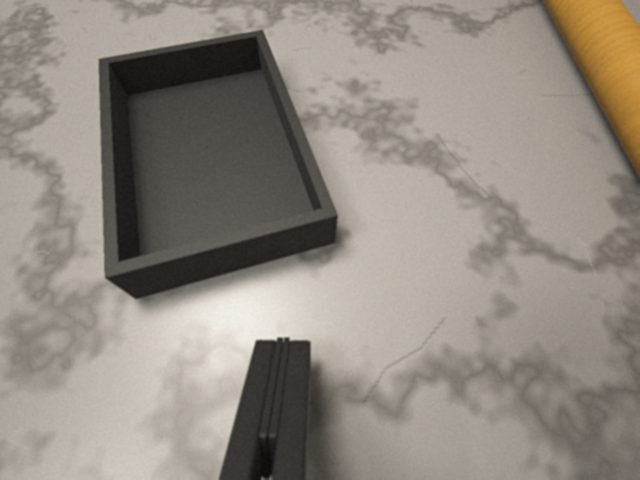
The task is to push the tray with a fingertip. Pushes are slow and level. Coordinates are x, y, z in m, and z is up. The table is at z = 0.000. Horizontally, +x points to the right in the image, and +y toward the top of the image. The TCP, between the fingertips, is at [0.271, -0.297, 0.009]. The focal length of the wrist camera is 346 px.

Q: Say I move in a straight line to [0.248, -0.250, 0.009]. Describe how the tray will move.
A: It slides along with almost no turn.
